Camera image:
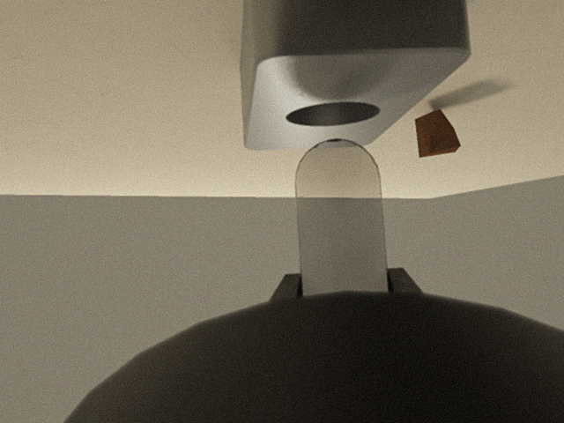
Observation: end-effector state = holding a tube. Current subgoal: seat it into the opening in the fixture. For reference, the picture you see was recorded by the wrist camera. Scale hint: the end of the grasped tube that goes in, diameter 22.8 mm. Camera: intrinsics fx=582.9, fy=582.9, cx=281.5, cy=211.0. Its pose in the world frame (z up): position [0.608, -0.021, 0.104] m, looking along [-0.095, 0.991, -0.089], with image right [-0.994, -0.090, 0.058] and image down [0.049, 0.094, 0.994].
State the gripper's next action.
It's lined up and straight, so guide it straight in.
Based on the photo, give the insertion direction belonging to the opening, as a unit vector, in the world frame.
[0.00, 0.00, -1.00]
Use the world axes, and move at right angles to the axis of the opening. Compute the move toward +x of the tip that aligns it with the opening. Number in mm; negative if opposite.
0
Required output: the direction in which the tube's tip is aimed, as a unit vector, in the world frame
[0.00, 0.00, -1.00]
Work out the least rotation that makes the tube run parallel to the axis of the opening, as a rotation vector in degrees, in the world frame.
[0, 0, 0]
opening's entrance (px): [332, 115]
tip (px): [334, 140]
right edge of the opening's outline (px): [380, 111]
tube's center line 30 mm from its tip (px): [342, 252]
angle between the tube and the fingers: 69 degrees
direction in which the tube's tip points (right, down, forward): [-0.06, -0.99, 0.09]
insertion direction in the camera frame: [-0.06, -0.99, 0.09]
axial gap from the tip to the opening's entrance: 7 mm
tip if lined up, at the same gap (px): [334, 140]
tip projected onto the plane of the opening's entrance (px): [332, 114]
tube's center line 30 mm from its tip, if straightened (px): [341, 252]
